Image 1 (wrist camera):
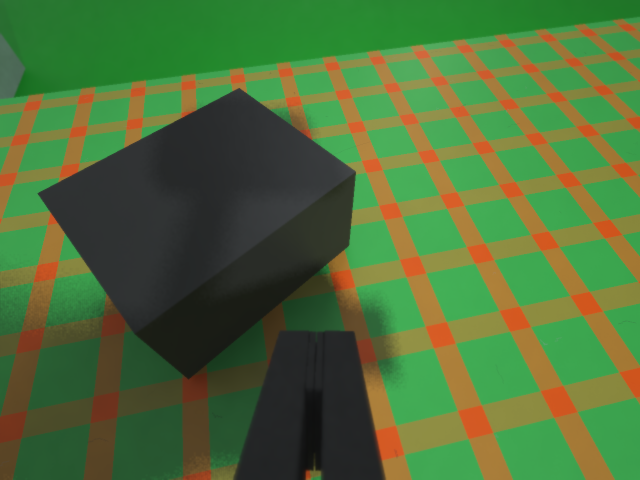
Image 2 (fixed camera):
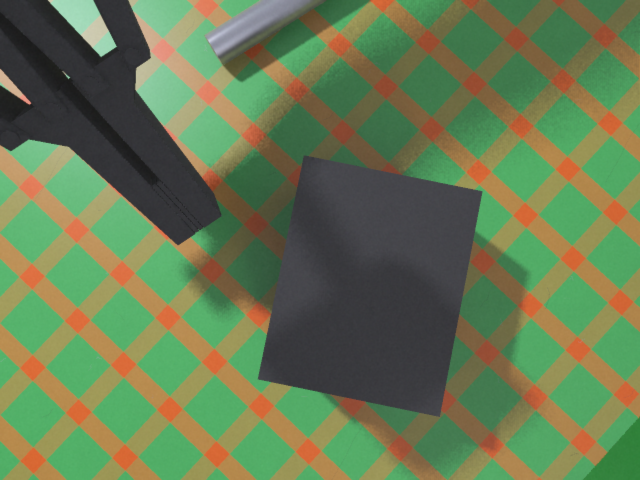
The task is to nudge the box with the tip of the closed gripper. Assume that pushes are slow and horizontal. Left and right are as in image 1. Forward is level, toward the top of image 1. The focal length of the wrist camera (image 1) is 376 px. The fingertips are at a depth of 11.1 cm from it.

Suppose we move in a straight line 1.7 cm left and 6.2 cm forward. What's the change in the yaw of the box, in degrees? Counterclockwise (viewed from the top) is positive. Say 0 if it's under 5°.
23

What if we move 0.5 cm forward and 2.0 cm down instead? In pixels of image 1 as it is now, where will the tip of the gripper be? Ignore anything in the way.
(318, 367)

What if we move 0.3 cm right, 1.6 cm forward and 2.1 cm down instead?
(326, 337)

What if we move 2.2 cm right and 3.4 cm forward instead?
(381, 265)

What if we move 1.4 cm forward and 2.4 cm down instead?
(319, 344)

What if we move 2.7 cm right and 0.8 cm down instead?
(405, 372)
